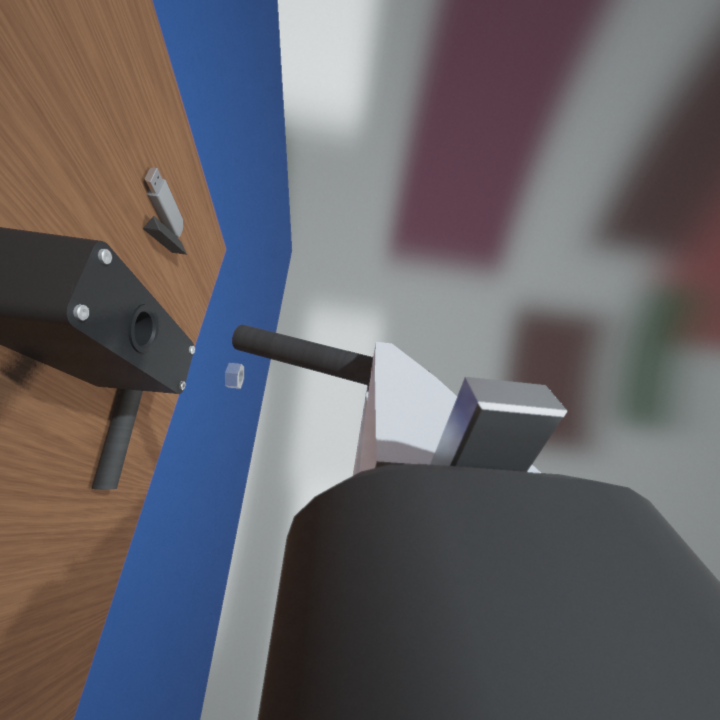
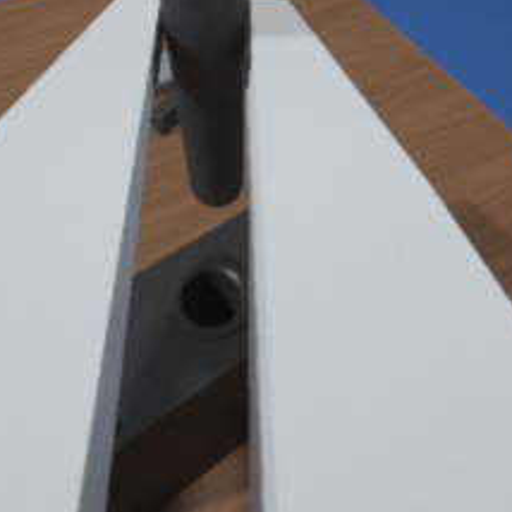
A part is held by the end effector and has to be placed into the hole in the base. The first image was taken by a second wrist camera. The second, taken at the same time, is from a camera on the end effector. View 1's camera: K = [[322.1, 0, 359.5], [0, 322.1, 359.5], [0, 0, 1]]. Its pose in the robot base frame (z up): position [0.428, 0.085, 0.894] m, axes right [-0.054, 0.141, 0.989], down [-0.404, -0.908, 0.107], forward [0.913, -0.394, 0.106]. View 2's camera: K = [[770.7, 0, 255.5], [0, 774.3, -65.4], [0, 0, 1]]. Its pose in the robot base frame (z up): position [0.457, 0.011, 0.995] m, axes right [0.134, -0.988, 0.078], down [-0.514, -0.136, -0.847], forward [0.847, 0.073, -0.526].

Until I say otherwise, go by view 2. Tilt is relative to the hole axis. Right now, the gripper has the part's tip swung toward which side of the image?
Right

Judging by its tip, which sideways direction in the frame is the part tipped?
Right

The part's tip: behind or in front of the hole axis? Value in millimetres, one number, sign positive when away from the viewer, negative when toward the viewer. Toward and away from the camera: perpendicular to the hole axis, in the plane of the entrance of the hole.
0.7

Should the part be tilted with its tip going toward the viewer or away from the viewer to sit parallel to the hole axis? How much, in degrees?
toward, 21 degrees

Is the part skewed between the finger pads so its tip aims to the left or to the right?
right
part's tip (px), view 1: [240, 337]
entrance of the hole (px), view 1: [145, 328]
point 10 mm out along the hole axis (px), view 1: [168, 331]
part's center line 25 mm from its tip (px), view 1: [286, 349]
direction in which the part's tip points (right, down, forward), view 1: [-0.94, -0.24, 0.24]
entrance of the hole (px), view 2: [211, 295]
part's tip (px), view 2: [216, 179]
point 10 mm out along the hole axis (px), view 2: [212, 271]
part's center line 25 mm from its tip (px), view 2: [213, 137]
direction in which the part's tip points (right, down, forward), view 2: [-0.01, 0.60, 0.80]
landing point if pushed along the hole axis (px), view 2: [208, 292]
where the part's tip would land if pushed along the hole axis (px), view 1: [146, 326]

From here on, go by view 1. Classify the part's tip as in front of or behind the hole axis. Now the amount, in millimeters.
behind, 0.2 mm
